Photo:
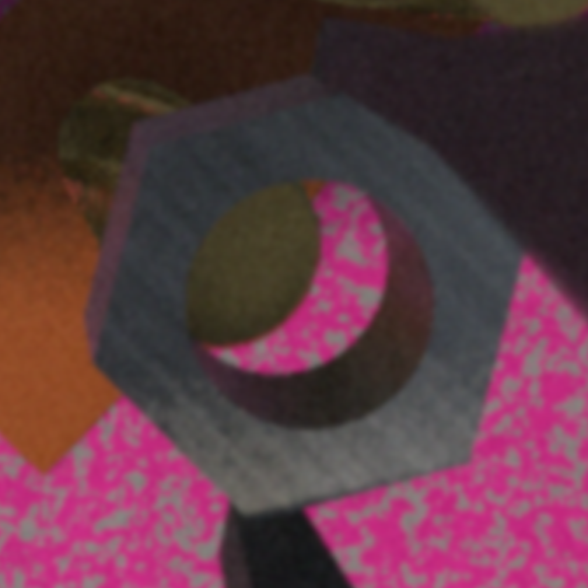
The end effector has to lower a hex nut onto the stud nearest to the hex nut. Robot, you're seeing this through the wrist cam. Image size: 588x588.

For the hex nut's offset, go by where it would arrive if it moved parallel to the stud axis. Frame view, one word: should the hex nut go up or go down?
up
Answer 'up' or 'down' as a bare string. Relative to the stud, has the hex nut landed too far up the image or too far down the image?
down
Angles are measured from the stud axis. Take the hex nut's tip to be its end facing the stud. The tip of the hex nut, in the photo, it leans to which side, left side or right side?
right
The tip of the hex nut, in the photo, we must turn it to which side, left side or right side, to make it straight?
left
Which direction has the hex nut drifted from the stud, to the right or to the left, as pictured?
It has drifted to the right.
